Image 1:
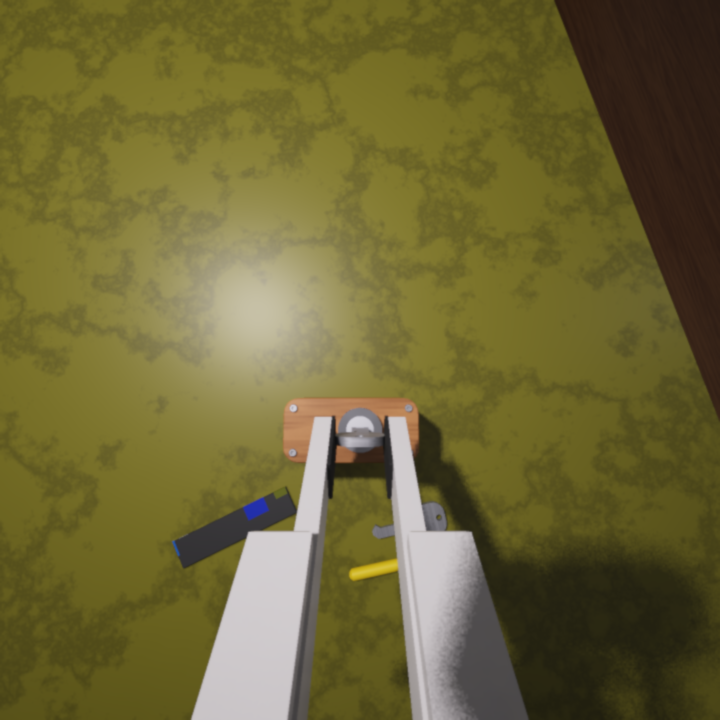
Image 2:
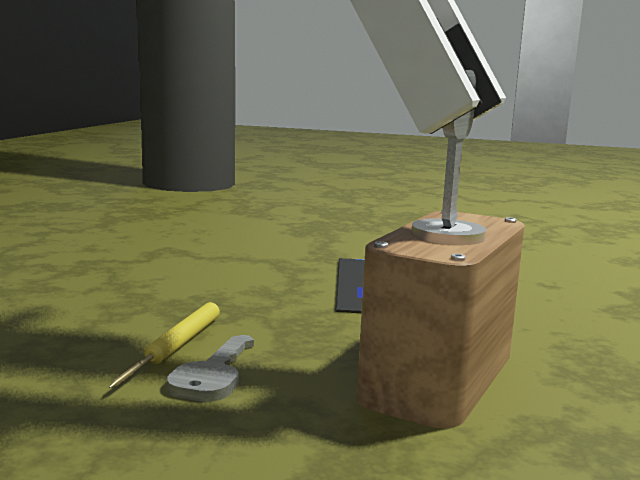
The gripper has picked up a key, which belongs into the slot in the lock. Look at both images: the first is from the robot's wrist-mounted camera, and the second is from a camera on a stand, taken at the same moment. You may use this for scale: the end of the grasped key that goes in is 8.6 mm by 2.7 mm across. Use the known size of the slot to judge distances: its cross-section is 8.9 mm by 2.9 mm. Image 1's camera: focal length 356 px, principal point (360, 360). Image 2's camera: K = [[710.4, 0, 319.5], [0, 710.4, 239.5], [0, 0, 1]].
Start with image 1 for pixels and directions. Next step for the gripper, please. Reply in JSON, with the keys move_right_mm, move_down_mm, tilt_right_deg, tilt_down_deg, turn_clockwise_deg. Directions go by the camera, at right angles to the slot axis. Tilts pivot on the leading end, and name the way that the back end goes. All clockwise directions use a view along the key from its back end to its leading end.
{"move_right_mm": 0.1, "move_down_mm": 0.0, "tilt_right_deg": 0, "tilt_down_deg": 0, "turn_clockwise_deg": 0}
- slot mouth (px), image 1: (360, 430)
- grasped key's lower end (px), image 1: (359, 430)
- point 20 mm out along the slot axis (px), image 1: (360, 434)
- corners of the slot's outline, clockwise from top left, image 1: (351, 427), (368, 427), (368, 432), (351, 432)
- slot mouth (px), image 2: (448, 226)
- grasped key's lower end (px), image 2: (449, 225)
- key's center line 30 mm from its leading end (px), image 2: (457, 131)
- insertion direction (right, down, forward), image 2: [-0.04, 0.97, 0.24]
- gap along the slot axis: 0.2 mm
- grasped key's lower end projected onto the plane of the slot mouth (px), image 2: (449, 226)
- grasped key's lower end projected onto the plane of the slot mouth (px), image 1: (359, 430)
